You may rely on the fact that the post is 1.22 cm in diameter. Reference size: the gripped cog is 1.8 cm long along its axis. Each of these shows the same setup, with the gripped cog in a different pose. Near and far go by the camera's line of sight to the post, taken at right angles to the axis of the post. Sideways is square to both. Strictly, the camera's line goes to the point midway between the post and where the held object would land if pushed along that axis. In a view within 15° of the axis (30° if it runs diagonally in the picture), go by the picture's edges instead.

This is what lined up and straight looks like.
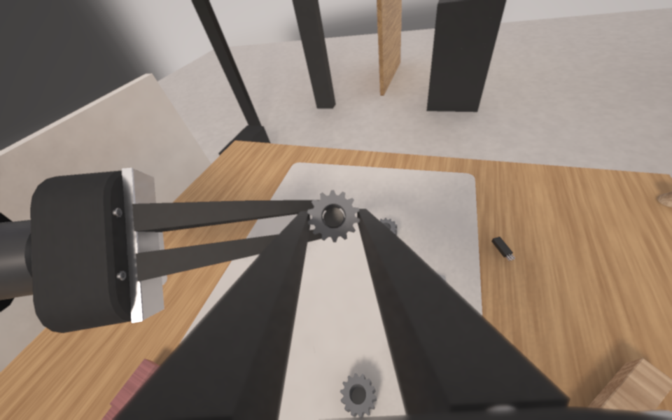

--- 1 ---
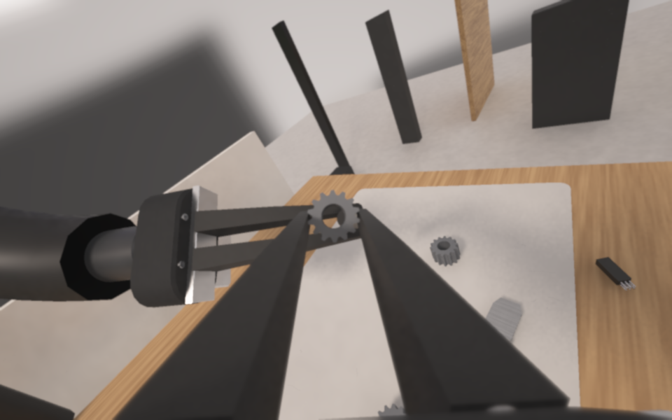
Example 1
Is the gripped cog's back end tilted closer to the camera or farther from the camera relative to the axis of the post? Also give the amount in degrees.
22° closer
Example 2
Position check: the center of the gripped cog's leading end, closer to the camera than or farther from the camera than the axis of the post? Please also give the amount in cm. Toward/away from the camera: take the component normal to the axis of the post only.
0.5 cm farther

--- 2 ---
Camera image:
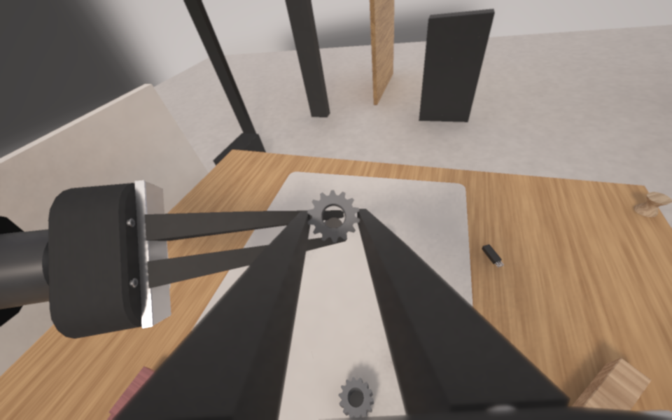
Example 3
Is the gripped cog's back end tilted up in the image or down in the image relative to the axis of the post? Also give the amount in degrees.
2° down
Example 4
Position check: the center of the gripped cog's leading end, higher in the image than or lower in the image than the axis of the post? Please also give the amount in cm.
0.6 cm higher

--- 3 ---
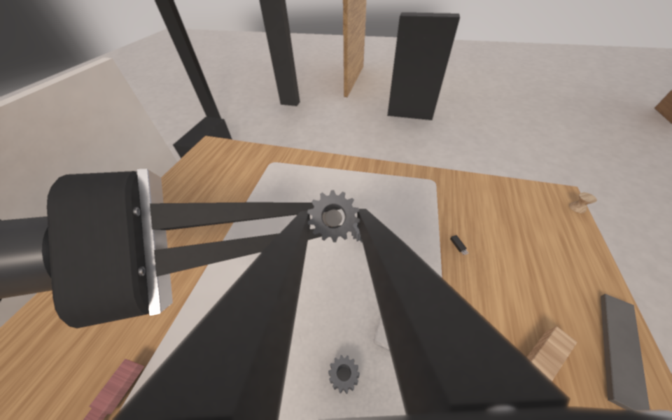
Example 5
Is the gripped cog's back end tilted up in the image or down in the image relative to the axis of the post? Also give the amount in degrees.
0°

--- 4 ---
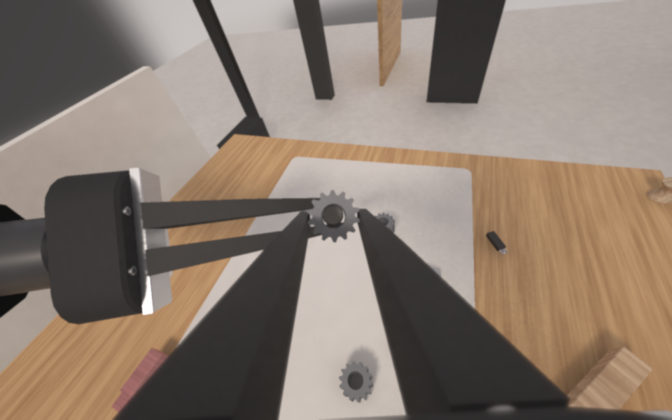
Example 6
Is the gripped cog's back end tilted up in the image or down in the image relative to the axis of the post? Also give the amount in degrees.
2° up
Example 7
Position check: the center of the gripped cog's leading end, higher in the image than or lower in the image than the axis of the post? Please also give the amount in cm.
0.2 cm lower

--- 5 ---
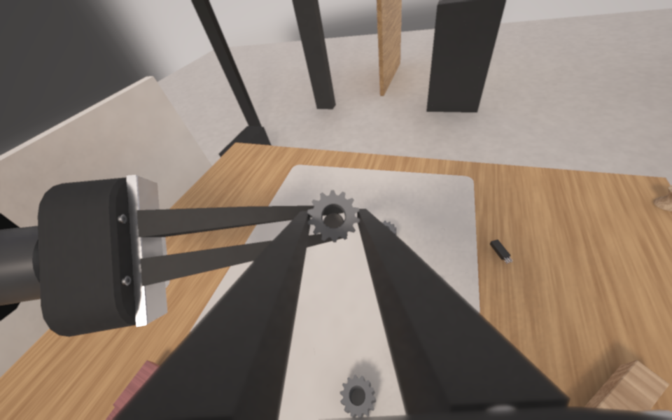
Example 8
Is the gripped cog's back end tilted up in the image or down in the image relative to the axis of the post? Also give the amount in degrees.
0°
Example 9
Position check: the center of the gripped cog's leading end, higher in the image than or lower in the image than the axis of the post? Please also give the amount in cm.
0.3 cm higher
